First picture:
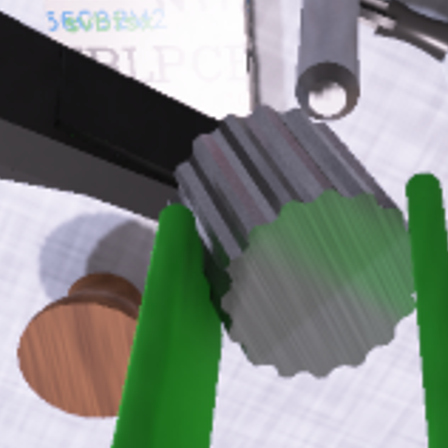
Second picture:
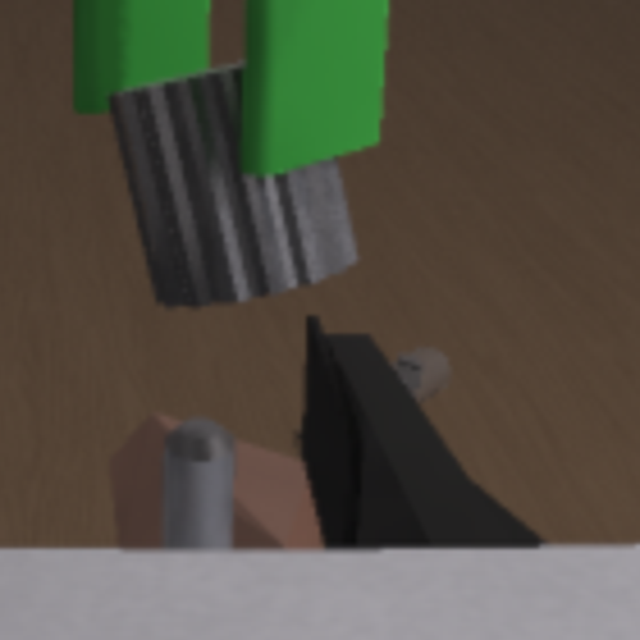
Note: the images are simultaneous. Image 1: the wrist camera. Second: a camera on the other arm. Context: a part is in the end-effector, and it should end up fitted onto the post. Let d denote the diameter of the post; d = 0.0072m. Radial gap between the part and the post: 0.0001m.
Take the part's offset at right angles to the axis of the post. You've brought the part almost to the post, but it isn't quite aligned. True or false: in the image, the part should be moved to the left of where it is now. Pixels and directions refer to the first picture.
False
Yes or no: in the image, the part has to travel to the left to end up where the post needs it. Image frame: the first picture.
No
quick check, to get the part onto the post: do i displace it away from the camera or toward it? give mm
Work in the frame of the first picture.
toward the camera, 1.8 mm
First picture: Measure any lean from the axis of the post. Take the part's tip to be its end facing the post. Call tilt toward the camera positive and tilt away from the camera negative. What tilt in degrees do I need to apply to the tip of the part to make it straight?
+6°
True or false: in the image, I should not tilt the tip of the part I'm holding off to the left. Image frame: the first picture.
True
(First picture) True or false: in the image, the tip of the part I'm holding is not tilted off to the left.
False
